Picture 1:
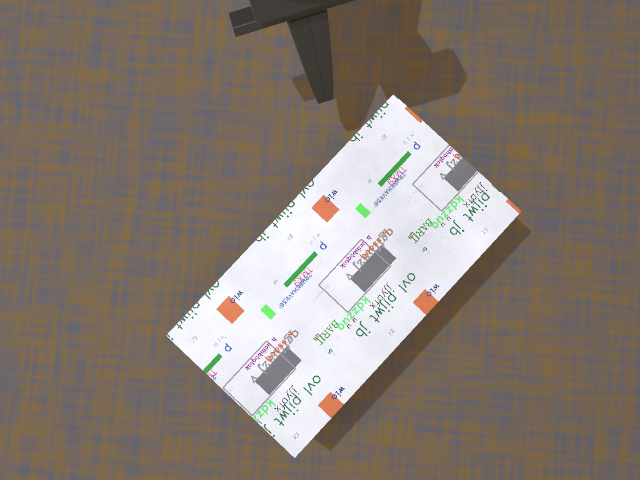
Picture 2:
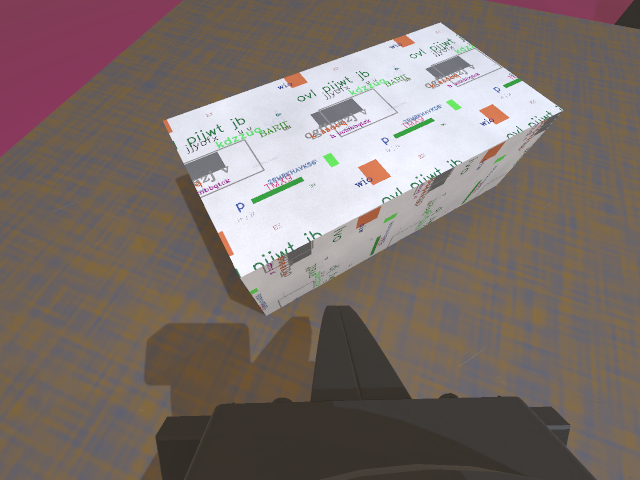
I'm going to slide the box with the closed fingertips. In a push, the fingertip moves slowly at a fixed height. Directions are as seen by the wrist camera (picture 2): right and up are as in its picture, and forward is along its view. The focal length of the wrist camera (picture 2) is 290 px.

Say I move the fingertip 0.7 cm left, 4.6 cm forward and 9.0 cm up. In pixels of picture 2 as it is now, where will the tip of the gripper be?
(322, 147)

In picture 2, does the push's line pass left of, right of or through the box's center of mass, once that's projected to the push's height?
Left of it

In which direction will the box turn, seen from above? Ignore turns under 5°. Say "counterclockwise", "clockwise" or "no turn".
clockwise
